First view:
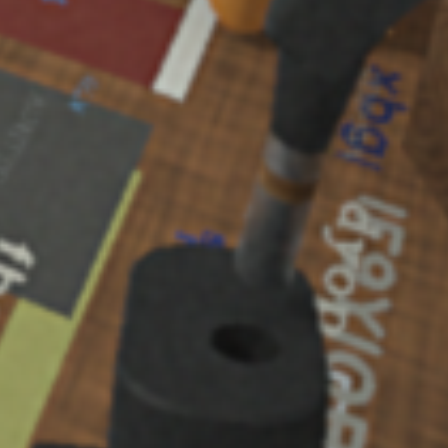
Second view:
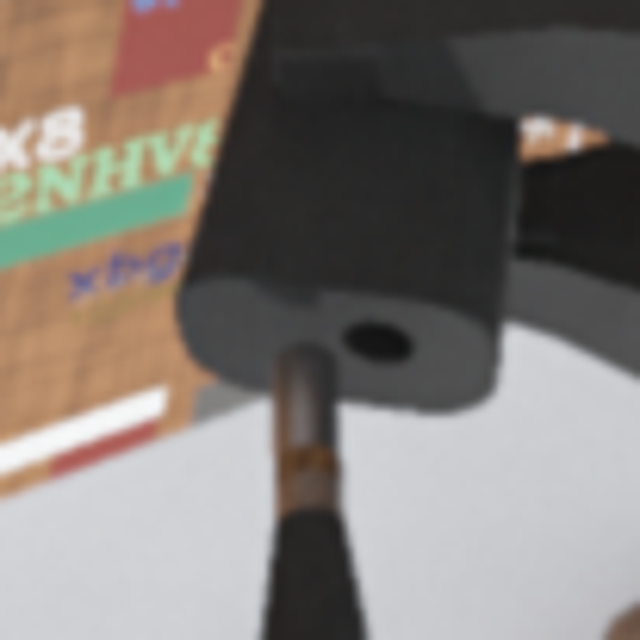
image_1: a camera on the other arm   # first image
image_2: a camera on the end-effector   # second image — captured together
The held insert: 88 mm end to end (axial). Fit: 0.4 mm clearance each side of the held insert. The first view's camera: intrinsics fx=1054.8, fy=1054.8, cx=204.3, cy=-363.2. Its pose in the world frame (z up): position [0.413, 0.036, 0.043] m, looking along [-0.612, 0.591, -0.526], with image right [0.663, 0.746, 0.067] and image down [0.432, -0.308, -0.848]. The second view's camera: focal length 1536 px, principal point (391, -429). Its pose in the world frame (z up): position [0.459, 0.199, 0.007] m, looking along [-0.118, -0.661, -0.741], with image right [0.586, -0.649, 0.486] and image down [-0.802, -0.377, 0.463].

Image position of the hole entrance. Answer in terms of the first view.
(245, 343)

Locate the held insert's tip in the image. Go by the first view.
(262, 270)

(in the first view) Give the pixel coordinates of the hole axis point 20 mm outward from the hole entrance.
(264, 126)

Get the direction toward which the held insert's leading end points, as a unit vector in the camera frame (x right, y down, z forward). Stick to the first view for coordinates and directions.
[-0.23, 0.96, 0.14]

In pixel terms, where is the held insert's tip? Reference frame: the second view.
(304, 364)

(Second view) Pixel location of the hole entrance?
(379, 343)

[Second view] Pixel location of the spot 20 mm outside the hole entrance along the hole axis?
(340, 574)

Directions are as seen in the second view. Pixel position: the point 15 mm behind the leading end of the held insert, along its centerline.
(309, 524)

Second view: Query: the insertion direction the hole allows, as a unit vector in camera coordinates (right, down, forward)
[0.15, -0.54, 0.83]

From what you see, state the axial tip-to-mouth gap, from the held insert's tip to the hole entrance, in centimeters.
0.4 cm

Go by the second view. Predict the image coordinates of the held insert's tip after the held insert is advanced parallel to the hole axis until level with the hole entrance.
(312, 324)

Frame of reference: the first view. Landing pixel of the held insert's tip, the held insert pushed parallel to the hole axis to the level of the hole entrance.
(259, 310)

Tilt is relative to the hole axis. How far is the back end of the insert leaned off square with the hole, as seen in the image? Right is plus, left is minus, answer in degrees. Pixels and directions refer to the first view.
9°

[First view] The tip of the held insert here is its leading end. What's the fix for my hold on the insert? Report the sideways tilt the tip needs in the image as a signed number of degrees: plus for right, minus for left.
9°

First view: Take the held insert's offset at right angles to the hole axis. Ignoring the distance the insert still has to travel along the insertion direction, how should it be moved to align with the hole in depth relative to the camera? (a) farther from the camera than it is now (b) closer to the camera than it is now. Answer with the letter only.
b

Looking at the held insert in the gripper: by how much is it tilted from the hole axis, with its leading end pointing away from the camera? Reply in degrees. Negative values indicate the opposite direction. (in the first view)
13
